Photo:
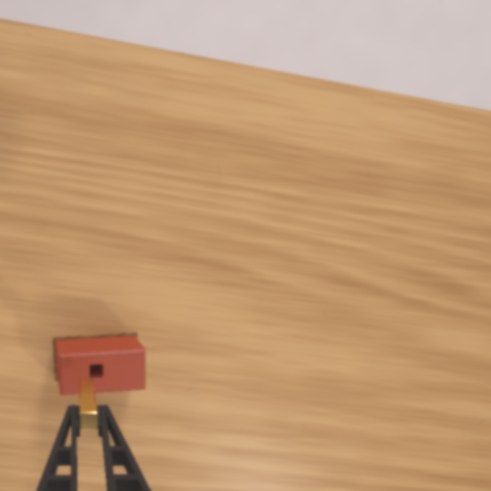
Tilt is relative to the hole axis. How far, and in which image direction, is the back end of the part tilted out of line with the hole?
4.3° to the left
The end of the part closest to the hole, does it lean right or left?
It leans right.
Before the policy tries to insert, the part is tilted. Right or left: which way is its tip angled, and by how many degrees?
Right, 4.3 degrees
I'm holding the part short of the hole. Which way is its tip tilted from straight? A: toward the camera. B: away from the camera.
B
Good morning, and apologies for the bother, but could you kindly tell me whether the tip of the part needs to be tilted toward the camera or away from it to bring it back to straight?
Toward
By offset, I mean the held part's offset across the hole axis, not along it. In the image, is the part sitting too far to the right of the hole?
No
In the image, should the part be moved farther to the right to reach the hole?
Yes
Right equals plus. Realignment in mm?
7.8 mm
